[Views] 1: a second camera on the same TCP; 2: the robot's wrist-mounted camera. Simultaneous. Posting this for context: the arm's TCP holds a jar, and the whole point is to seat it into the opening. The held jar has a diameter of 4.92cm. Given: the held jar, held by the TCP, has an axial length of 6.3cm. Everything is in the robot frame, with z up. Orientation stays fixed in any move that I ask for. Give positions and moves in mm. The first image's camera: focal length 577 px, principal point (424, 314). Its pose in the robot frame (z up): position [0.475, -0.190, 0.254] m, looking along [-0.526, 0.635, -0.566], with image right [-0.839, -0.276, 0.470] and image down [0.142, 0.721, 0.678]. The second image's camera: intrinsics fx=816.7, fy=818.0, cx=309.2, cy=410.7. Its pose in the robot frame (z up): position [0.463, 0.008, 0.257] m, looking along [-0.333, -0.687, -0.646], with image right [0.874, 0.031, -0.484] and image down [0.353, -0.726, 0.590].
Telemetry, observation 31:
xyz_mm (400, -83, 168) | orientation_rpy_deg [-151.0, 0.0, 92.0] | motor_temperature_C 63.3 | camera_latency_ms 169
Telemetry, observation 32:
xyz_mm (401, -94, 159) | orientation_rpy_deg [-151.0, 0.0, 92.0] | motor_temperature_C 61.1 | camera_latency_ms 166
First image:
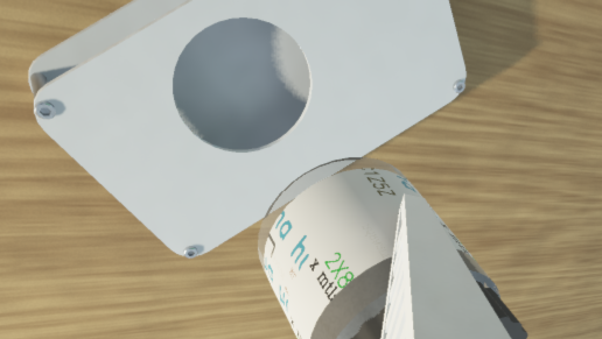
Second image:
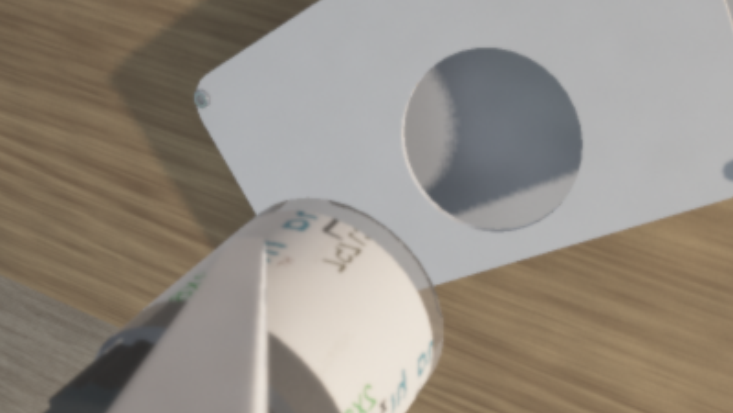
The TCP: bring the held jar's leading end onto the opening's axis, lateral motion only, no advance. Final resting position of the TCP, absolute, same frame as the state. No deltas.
(402, -94, 159)

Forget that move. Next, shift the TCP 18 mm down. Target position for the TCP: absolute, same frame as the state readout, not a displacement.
(401, -94, 141)

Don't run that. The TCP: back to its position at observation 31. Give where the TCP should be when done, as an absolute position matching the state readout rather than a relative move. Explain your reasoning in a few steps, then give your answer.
Now at (401, -94, 159)
Move by (-1, 11, 9)
x: 401 - 1 = 400
y: -94 + 11 = -83
z: 159 + 9 = 168
Final answer: (400, -83, 168)
